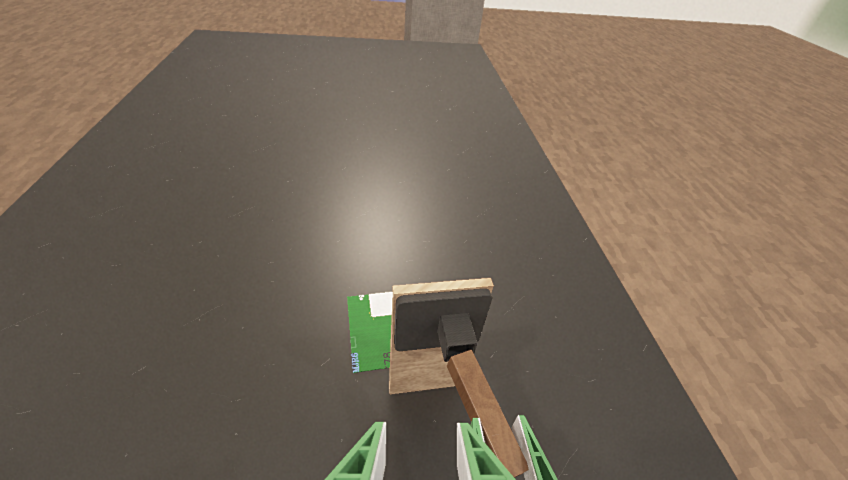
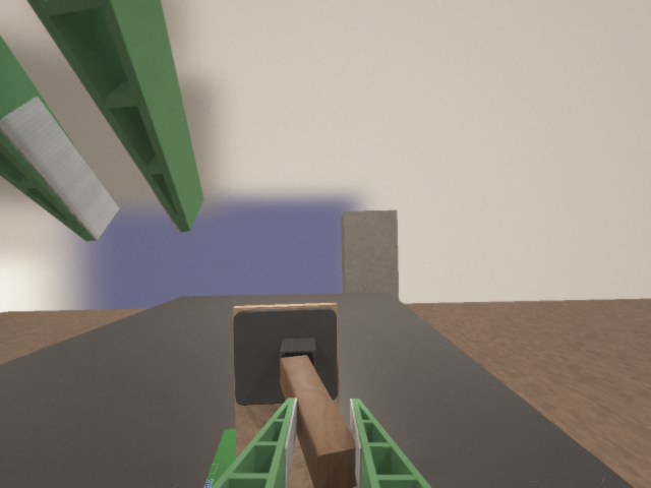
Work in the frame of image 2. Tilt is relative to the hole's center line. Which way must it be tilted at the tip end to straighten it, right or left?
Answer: right

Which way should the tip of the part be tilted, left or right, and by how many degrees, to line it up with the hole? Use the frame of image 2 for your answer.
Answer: Right, 14 degrees

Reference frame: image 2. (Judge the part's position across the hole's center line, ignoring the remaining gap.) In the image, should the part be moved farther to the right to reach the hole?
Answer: Yes

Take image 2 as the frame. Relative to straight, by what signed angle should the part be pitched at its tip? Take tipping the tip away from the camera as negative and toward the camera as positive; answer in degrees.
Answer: -7°
